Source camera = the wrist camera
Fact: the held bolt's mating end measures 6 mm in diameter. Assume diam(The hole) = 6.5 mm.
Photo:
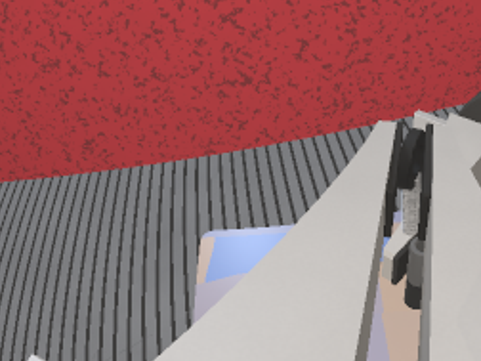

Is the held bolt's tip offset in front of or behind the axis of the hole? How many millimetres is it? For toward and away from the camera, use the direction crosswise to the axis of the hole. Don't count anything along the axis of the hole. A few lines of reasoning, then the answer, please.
Tip at (410, 229), hole at (424, 245)
Gap along the axis ≈ 12.2 mm
Pushed straight in, it lands at (407, 252)
Its miss has a component of 8.9 px toward the viewer
Scale that way ≈ 1.95 px/mm
Offset = 8.9 / 1.95 = 4.6 mm
Final answer: 4.6 mm in front

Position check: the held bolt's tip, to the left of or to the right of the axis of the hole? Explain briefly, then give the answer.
Tip at (410, 229), hole at (424, 245)
Gap along the axis ≈ 12.2 mm
Pushed straight in, it lands at (407, 252)
Its miss has a component of 15.9 px to the left
Scale that way ≈ 2.73 px/mm
Offset = 15.9 / 2.73 = 5.8 mm
Final answer: left

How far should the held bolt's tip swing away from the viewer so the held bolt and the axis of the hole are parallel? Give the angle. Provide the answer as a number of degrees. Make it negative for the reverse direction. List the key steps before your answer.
Tip at (410, 229)
30 mm back along its center line: (412, 166)
If it were straight, that would be at (416, 162)
The difference has a component of 4.0 px toward the viewer
At about 1.94 px/mm, that's 4.0 / 1.94 = 2.1 mm
Its rear end leans asin(2.1 / 30) = 4° that way, so its tip points away from the viewer
Final answer: -4

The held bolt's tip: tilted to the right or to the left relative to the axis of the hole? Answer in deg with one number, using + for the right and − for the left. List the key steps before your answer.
Tip at (410, 229)
30 mm back along its center line: (412, 166)
If it were straight, that would be at (416, 162)
The difference has a component of 4.1 px to the left
At about 3.27 px/mm, that's 4.1 / 3.27 = 1.3 mm
Its rear end leans asin(1.3 / 30) = 2° that way, so its tip points to the right
Final answer: 2
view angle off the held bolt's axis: 41°
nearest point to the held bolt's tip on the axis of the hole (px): (427, 222)
